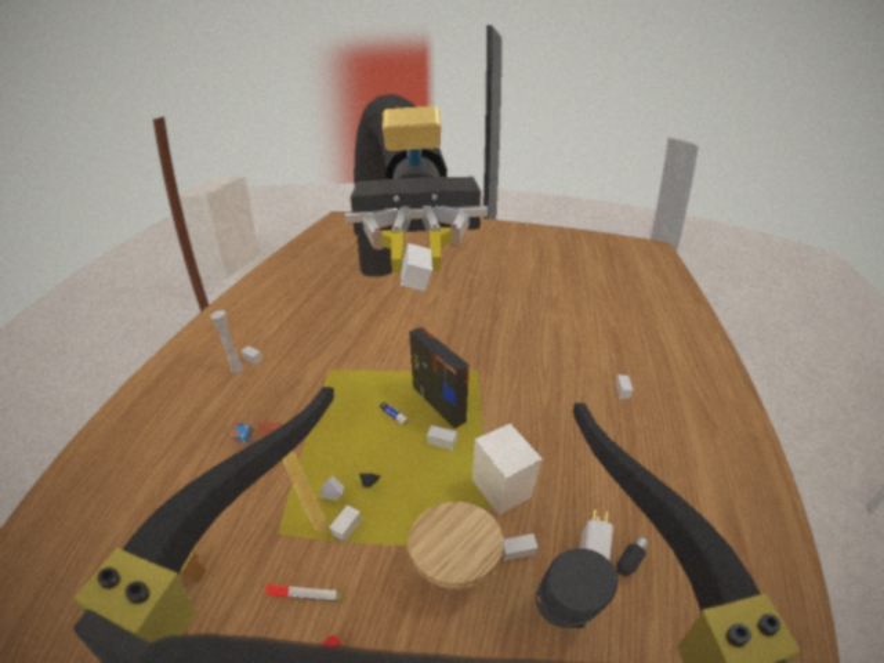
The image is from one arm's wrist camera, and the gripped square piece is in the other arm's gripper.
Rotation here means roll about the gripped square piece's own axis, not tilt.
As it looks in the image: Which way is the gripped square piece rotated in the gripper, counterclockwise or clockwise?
Clockwise

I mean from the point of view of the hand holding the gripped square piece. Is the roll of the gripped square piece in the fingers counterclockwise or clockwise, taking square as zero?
Counterclockwise
